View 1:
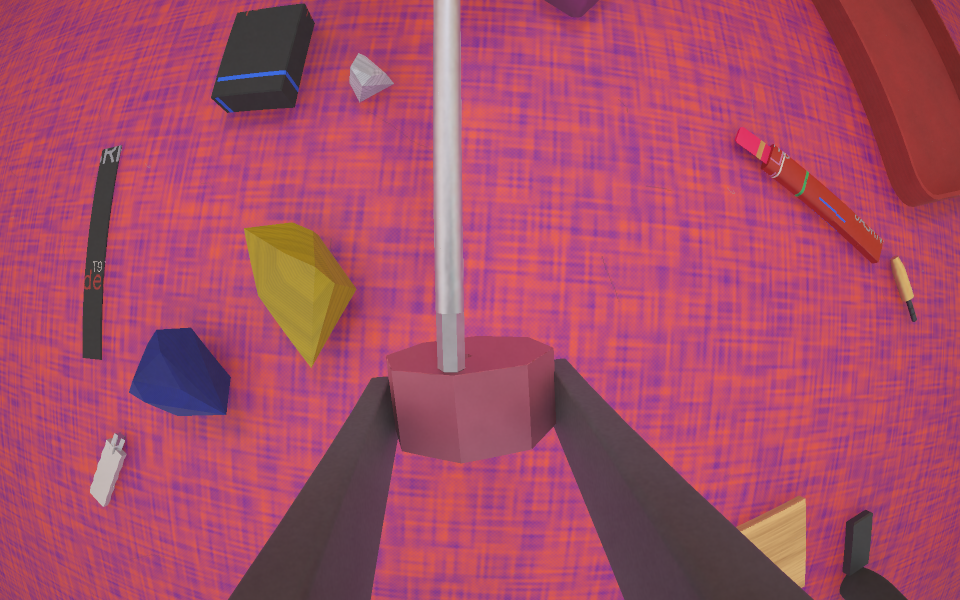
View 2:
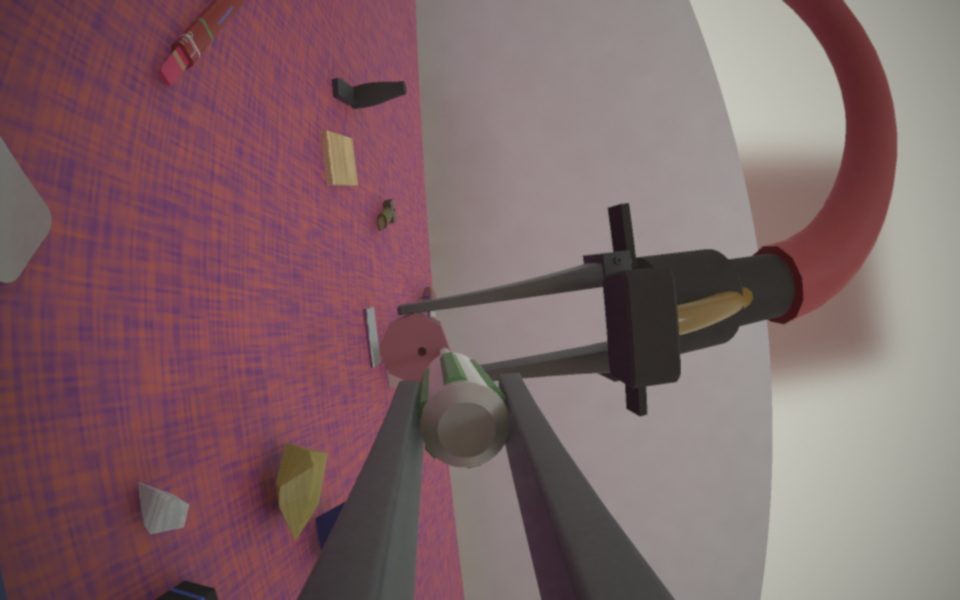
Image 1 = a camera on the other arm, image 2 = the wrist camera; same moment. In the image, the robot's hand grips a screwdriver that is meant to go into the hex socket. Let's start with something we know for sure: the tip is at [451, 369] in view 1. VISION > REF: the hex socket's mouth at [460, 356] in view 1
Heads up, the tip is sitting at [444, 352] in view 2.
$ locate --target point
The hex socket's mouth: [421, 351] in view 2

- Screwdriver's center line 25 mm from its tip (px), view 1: [448, 219]
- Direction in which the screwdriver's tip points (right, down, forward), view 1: [0.01, 0.99, 0.14]
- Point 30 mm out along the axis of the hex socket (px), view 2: [418, 363]
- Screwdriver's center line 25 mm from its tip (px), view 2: [446, 357]
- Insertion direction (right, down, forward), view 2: [-0.07, -0.04, 1.00]
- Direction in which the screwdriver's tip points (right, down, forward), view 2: [-0.10, 0.02, 0.99]
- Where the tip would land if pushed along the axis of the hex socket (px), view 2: [444, 351]
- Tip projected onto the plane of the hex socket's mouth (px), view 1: [451, 371]
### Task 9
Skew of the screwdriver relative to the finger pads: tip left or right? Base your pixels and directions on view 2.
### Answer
Left
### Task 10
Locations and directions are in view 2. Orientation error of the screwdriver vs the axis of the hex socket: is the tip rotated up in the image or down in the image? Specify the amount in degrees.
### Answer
3.8 deg down
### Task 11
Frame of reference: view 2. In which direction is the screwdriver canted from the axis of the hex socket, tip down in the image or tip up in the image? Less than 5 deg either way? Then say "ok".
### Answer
ok
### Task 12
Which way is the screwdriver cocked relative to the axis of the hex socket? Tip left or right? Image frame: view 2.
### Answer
Left
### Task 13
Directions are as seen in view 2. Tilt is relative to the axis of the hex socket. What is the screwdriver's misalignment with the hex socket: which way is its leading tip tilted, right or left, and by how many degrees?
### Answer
Left, 1.7 degrees
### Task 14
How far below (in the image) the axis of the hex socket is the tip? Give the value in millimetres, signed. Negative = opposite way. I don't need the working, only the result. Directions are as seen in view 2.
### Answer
0.1
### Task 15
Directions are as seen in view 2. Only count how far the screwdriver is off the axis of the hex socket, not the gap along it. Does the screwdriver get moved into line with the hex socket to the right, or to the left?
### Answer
left
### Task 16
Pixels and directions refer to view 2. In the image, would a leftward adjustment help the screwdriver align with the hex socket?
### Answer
Yes
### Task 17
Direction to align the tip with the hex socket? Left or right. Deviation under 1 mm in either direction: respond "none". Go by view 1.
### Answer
Right
